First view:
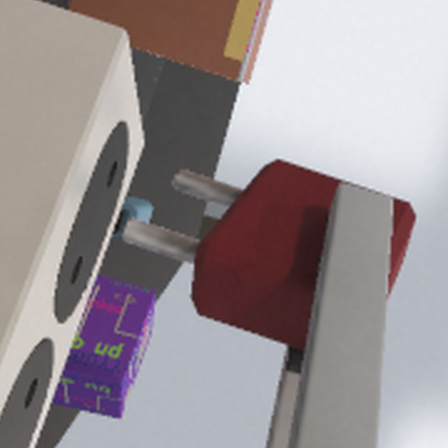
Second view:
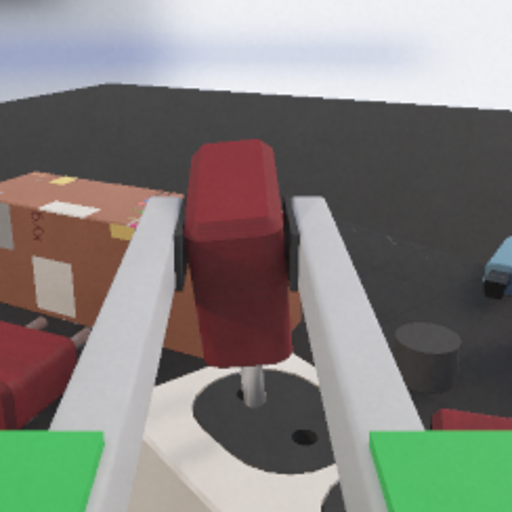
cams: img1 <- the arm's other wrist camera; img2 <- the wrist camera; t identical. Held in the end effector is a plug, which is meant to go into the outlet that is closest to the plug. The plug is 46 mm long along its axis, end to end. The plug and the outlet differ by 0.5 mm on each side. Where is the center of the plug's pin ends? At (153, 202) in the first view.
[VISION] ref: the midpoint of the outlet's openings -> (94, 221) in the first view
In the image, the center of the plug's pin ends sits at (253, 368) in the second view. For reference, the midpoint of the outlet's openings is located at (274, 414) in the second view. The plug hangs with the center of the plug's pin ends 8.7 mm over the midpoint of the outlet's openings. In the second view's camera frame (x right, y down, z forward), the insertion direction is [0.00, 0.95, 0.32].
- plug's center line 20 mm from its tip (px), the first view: (255, 236)
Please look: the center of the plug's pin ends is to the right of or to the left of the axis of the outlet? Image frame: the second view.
left
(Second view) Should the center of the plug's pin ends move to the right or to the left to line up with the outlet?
right
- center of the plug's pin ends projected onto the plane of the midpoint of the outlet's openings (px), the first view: (105, 188)
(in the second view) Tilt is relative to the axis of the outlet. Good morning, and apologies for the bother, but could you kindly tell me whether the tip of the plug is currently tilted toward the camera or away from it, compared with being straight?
Away
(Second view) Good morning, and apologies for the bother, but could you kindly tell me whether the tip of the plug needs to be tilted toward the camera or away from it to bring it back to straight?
Toward
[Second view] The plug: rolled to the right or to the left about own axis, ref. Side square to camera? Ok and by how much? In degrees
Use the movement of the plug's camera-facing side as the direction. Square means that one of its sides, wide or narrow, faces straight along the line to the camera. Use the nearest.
3° left
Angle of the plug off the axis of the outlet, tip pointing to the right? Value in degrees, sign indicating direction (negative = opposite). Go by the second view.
5
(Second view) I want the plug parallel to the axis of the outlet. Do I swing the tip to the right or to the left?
left
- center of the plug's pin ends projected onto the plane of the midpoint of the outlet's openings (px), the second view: (253, 403)
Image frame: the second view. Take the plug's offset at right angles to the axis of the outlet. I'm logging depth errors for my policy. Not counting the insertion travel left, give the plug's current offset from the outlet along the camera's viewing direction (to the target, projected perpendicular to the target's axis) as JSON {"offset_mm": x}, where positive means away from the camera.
{"offset_mm": 4}
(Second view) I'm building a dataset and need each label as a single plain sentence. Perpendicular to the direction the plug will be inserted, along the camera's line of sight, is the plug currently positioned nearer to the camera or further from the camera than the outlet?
It is positioned further from the camera.
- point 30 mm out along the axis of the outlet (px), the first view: (257, 266)
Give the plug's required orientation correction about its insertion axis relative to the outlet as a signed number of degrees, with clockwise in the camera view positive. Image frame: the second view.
-36°
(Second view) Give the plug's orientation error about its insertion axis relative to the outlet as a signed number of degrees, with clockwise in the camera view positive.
36°
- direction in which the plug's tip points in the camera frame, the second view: [0.10, 0.85, 0.51]
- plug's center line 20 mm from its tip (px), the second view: (244, 294)
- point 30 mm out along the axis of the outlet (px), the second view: (277, 285)
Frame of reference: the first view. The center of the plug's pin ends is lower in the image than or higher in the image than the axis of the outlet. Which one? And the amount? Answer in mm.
6 mm higher
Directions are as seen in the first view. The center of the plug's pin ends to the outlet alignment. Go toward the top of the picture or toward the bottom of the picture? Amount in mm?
6 mm down
